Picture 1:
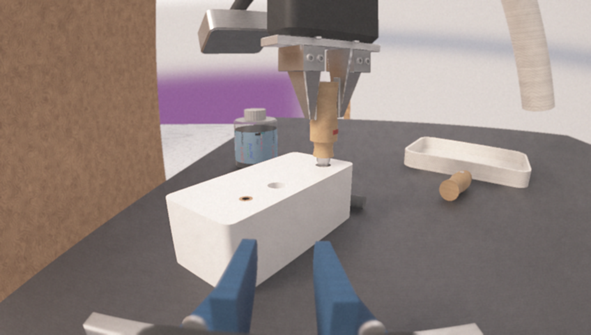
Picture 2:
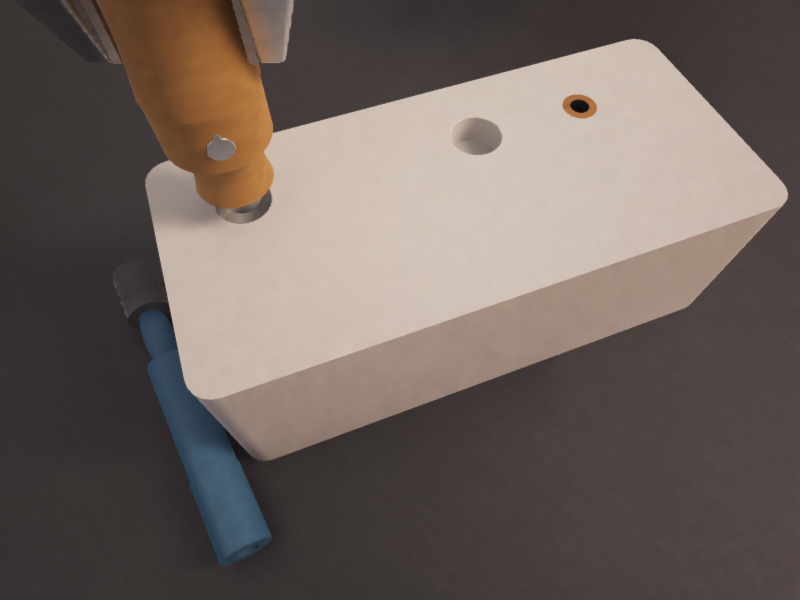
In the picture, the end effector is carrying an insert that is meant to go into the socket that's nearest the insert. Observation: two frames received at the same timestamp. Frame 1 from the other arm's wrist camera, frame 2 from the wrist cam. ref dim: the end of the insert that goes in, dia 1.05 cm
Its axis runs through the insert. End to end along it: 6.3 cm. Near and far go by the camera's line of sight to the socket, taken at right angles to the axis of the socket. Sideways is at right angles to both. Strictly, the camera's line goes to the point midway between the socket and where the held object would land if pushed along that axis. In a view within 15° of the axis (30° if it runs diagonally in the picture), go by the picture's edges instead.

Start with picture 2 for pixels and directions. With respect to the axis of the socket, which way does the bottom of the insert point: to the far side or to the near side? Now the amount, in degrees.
0 degrees
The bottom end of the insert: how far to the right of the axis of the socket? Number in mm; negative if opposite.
0
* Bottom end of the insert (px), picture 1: (323, 164)
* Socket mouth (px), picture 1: (323, 164)
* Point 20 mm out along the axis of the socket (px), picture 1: (323, 139)
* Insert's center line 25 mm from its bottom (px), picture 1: (323, 132)
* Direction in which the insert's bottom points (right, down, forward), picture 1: [0.00, 0.96, 0.29]
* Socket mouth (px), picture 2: (243, 201)
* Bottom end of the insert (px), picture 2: (243, 200)
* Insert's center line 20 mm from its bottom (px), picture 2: (217, 130)
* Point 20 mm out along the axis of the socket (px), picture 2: (217, 131)
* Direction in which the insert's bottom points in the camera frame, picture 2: [0.00, 0.49, 0.87]
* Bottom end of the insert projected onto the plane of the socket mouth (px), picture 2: (243, 201)
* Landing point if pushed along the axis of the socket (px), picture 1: (323, 164)
